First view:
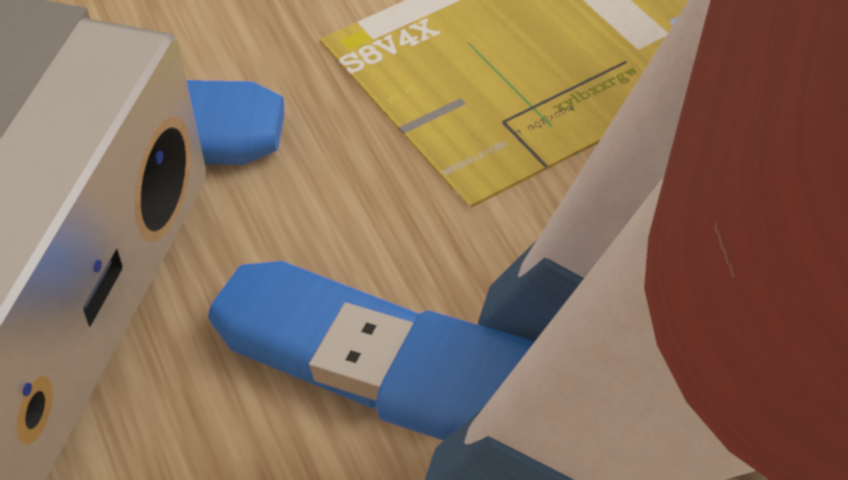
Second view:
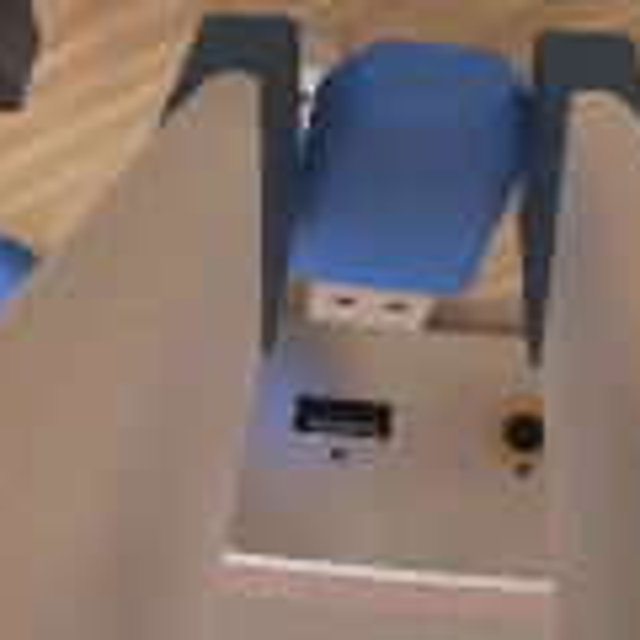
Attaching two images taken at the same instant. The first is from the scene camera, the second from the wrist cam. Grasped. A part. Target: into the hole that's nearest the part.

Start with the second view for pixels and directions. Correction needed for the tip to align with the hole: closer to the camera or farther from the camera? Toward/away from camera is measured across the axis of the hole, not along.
farther
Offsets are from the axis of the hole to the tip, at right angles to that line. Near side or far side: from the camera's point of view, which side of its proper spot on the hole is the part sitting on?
Near side
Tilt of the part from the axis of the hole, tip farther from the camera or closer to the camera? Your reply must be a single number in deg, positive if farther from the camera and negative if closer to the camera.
+5
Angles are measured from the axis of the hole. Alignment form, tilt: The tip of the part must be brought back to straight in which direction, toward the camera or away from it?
The tip must be brought back 5° toward the camera.
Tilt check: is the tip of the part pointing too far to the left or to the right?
left
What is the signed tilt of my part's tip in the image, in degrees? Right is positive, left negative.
-7°
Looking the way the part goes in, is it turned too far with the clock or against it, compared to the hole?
Against it
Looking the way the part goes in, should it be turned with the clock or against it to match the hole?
With it
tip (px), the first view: x=328, y=340
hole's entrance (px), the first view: x=103, y=287
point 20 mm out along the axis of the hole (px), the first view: x=221, y=314
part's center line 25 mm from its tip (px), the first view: x=484, y=389
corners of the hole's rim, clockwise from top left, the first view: x=117, y=246, x=123, y=267, x=89, y=329, x=82, y=308
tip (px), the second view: x=365, y=306
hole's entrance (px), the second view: x=343, y=417
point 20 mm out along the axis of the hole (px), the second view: x=341, y=349
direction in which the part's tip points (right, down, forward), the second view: [-0.12, 0.56, 0.82]
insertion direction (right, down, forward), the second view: [0.00, 0.63, 0.78]
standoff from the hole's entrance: 39 mm
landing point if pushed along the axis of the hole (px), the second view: x=364, y=448
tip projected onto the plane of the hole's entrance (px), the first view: x=89, y=286
